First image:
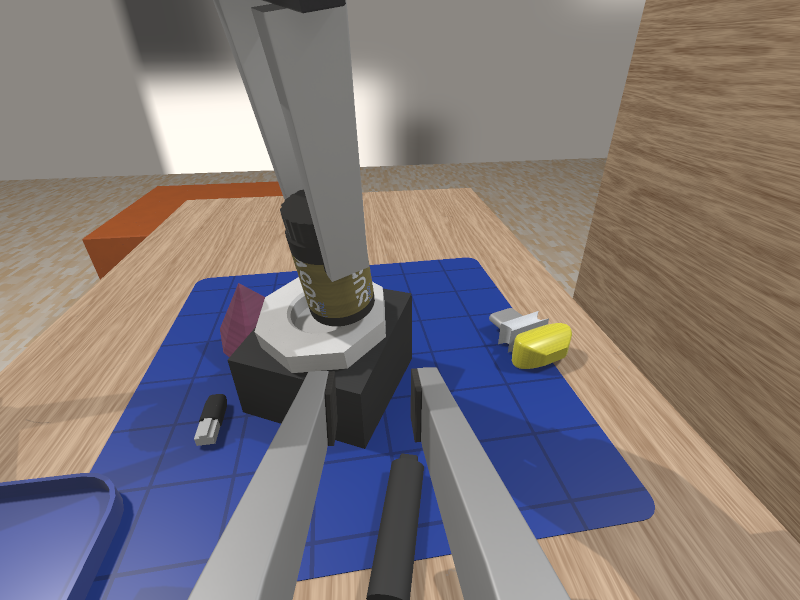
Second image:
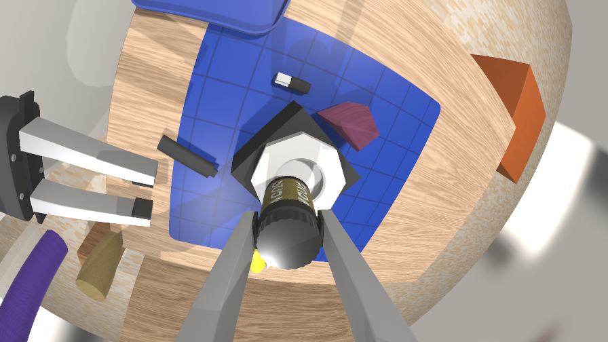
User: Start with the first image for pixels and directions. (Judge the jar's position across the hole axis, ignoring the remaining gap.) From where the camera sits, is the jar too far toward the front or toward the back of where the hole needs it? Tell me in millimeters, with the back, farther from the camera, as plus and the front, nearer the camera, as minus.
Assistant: -9 mm
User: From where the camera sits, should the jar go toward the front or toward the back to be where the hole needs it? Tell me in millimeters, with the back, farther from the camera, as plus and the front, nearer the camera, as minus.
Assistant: +9 mm
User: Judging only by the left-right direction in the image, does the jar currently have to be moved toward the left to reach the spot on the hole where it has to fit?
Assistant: Yes
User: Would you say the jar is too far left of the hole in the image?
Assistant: No
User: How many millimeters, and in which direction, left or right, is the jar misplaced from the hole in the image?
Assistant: 13 mm, right
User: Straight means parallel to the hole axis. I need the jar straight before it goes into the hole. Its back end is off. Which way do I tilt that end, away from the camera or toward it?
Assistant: Away from the camera.
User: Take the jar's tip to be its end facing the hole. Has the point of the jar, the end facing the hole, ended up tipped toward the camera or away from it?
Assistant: Away from it
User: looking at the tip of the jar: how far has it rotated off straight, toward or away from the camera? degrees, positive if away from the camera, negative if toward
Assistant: +3°
